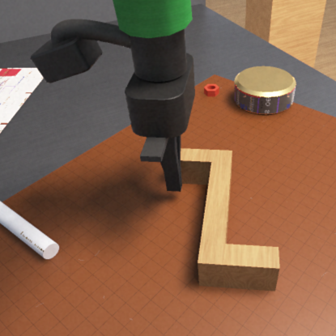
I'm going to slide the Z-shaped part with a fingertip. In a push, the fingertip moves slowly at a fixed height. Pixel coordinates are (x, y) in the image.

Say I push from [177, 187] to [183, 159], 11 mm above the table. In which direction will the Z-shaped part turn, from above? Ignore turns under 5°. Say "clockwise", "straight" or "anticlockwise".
clockwise
